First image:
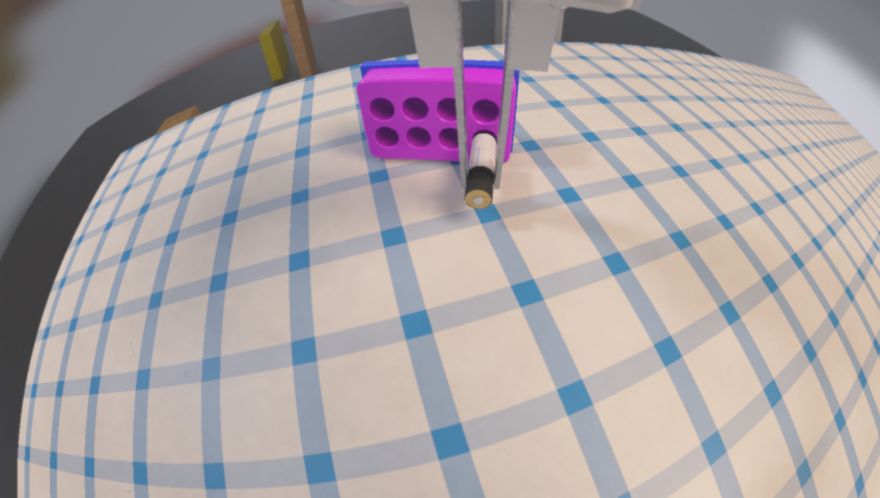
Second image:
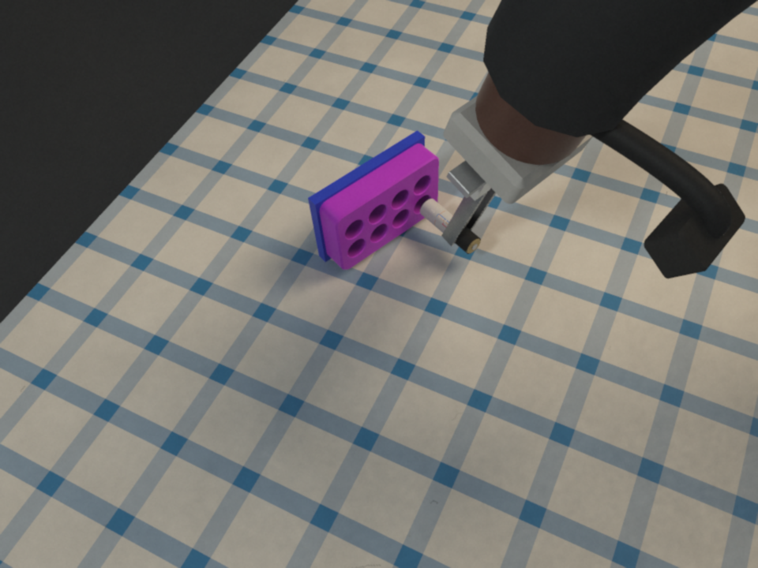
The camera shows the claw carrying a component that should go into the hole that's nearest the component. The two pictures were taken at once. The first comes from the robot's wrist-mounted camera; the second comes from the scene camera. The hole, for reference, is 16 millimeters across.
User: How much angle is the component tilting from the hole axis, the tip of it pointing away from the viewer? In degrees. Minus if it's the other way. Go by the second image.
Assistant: 0

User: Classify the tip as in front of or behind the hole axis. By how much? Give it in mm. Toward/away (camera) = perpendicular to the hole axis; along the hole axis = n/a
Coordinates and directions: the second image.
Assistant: 2 mm in front

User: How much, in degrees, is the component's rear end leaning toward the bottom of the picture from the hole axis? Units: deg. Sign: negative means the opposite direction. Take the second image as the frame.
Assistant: 0
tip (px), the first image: (484, 143)
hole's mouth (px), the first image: (484, 141)
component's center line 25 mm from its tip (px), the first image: (481, 168)
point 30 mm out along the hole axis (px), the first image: (481, 171)
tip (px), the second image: (426, 206)
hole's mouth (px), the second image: (422, 204)
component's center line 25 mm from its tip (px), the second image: (449, 225)
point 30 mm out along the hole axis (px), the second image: (449, 227)
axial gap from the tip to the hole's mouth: 5 mm
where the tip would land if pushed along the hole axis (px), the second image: (422, 202)
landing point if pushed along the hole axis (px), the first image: (484, 138)
